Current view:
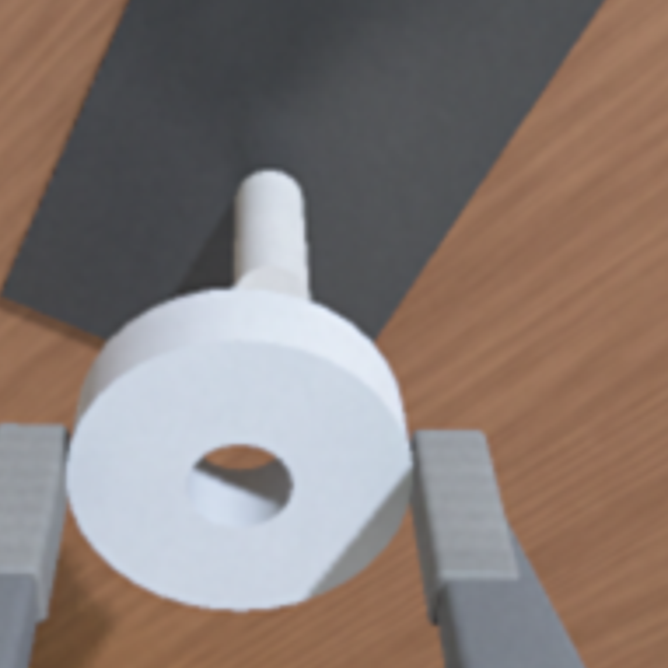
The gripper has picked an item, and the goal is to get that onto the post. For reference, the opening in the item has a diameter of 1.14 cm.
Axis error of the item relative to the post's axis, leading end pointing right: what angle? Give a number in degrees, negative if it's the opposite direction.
0

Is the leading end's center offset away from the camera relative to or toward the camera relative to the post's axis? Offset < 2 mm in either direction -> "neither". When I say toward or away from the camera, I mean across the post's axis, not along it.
toward

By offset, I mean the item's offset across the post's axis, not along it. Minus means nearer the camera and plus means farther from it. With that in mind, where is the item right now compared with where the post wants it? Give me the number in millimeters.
-3.5 mm
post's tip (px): (271, 299)
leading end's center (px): (240, 429)
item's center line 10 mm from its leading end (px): (239, 485)
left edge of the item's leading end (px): (77, 431)
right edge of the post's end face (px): (308, 299)
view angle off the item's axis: 36°
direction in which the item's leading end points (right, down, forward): [-0.01, -0.61, 0.79]
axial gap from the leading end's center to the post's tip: 34.7 mm
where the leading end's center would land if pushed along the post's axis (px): (242, 277)
